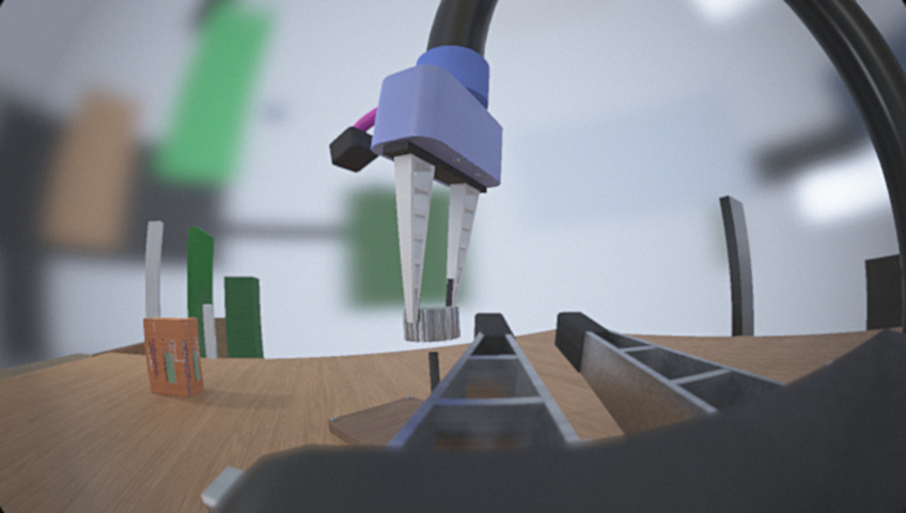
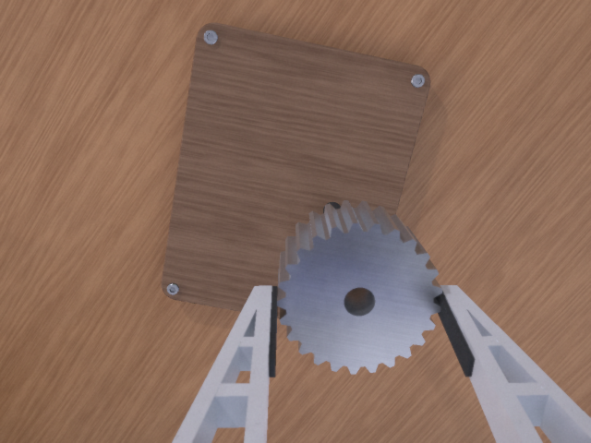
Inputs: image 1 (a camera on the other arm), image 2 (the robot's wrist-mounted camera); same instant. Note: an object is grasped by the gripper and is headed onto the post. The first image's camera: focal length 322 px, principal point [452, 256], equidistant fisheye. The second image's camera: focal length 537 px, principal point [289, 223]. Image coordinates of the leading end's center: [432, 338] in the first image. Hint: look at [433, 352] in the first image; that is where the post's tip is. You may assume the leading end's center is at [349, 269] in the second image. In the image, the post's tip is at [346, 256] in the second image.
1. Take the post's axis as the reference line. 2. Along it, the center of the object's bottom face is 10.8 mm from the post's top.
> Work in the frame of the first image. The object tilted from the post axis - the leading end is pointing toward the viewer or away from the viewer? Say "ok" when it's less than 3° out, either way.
ok
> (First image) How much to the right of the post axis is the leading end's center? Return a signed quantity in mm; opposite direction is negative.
-0.1
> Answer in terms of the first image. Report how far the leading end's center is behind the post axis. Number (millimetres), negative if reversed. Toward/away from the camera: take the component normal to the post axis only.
-0.1
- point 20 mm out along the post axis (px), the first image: [431, 325]
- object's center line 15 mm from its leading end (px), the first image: [431, 318]
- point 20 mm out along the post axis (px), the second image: [353, 281]
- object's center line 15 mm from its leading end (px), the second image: [355, 289]
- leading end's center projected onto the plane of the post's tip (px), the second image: [345, 256]
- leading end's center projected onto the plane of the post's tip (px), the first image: [433, 352]
